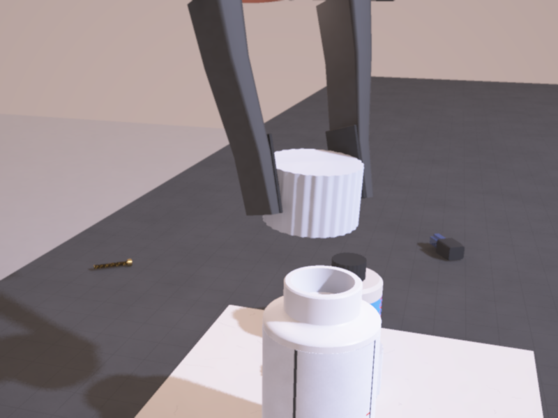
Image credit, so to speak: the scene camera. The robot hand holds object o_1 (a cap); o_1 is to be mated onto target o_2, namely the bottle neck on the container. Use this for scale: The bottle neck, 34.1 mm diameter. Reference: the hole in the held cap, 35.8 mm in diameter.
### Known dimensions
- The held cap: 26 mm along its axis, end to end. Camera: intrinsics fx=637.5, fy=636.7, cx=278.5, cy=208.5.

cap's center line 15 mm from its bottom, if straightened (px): (311, 186)
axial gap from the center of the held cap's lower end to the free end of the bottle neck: 25.5 mm
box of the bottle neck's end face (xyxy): [285, 265, 360, 297]
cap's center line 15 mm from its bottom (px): (312, 186)
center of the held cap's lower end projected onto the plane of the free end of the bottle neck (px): (308, 273)
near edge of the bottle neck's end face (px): (322, 297)
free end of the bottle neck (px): (323, 280)
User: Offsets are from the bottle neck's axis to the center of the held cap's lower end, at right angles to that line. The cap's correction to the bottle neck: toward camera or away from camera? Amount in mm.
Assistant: Toward camera, 6.5 mm.
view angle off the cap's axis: 69.2°
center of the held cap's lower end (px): (310, 219)
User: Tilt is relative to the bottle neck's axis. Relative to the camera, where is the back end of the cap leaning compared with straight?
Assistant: Toward the camera
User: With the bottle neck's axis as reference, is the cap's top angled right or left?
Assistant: right
